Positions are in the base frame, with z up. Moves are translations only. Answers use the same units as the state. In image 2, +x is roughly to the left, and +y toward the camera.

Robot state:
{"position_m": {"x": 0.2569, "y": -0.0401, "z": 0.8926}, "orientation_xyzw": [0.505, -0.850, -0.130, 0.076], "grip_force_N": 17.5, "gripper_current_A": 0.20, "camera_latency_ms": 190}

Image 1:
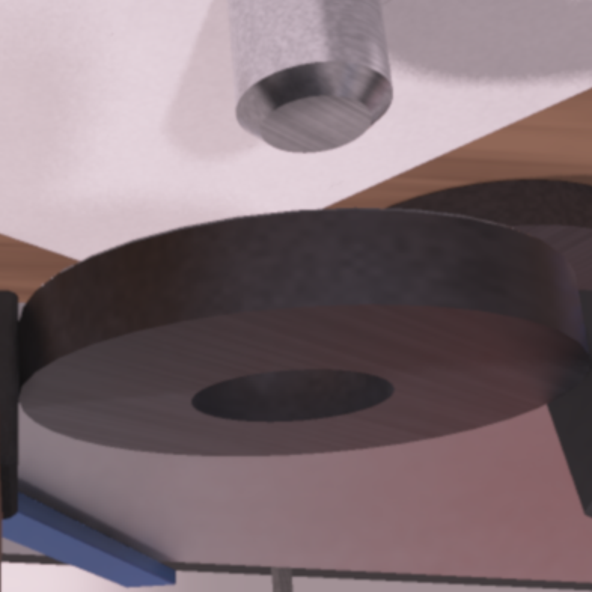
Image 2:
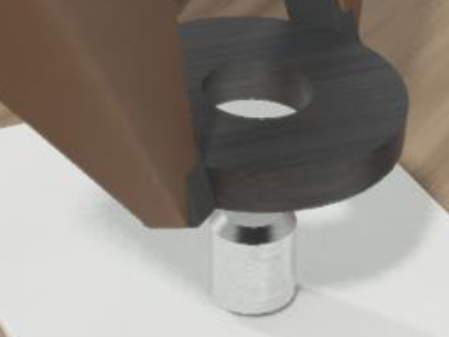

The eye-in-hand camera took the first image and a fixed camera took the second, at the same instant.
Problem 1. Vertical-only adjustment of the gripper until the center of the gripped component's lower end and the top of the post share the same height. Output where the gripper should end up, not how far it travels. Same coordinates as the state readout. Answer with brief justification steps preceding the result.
Now at {"x": 0.2569, "y": -0.0401, "z": 0.8926}
Move by {"x": 0.0000, "y": 0.0000, "z": -0.0173}
x: 0.2569 + 0.0000 = 0.2569
y: -0.0401 + 0.0000 = -0.0401
z: 0.8926 - 0.0173 = 0.8753
Final answer: {"x": 0.2569, "y": -0.0401, "z": 0.8753}
